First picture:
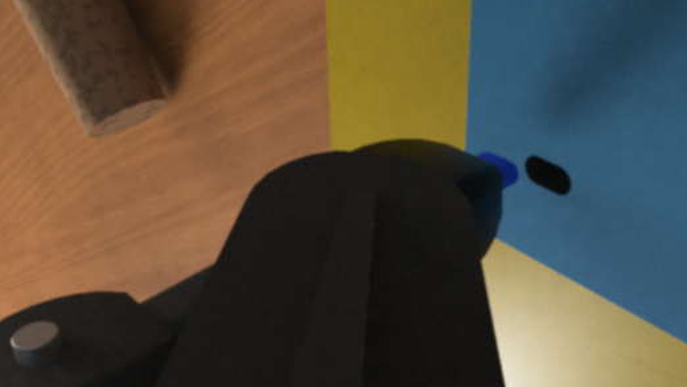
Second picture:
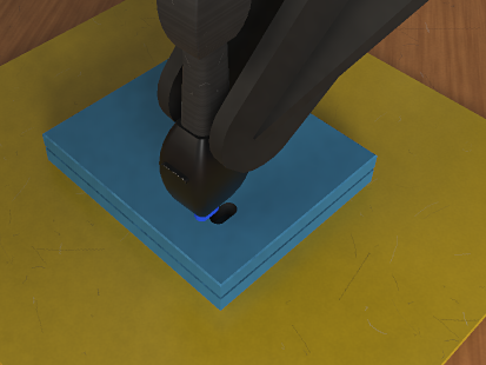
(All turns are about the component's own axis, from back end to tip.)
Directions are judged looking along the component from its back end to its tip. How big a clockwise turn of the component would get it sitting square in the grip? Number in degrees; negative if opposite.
+8

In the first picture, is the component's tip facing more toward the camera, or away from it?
Away

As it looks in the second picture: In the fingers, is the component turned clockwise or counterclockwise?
Counterclockwise

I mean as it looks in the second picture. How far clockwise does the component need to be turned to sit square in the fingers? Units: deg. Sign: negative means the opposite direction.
+8
